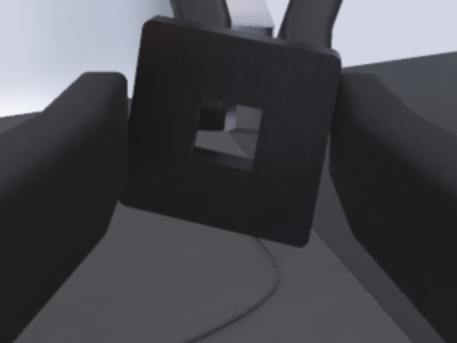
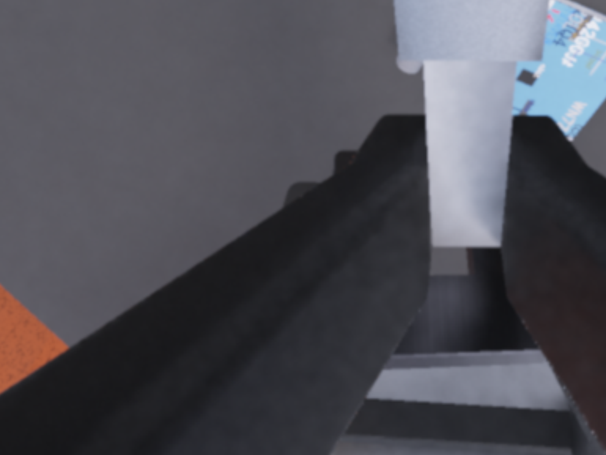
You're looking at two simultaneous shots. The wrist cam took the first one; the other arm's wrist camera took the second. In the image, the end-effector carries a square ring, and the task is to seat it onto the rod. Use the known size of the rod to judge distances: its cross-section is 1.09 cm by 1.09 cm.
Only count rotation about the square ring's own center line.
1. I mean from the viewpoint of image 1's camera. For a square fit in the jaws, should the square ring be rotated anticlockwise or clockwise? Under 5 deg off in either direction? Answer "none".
anticlockwise
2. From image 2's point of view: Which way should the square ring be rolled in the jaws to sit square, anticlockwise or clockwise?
clockwise
